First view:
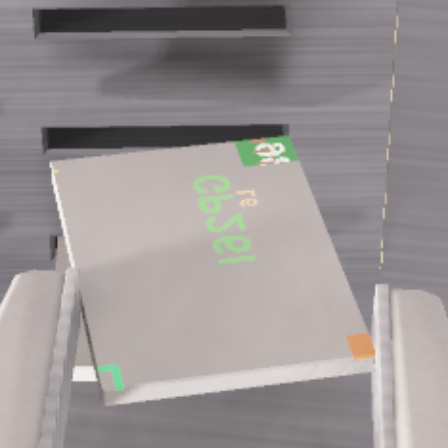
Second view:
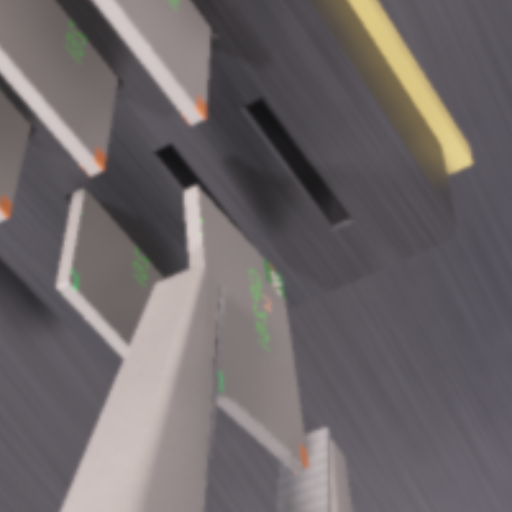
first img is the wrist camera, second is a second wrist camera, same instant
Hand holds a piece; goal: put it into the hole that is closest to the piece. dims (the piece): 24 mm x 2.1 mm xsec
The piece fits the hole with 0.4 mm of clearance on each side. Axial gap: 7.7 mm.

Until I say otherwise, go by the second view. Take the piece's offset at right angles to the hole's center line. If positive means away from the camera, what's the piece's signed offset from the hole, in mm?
-1.7 mm
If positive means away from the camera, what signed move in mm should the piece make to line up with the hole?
+1.7 mm
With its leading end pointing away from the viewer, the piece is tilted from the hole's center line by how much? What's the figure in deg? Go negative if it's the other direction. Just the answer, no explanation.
-9
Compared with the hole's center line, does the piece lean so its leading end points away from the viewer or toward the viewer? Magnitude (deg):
toward, 9 deg
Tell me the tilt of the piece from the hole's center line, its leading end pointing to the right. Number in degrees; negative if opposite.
-6
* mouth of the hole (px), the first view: (165, 139)
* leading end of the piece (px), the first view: (170, 155)
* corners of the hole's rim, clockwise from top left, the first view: (46, 130), (284, 127), (284, 148), (47, 152)
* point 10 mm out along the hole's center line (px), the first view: (165, 201)
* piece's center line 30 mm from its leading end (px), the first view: (236, 365)
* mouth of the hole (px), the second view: (209, 209)
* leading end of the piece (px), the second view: (234, 235)
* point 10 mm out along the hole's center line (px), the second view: (207, 254)
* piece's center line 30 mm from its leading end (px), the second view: (255, 418)
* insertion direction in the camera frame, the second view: [0.03, -0.63, 0.78]
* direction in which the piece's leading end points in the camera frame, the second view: [-0.07, -0.74, 0.67]
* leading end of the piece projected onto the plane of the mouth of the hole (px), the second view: (235, 200)
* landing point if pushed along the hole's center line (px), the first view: (170, 108)
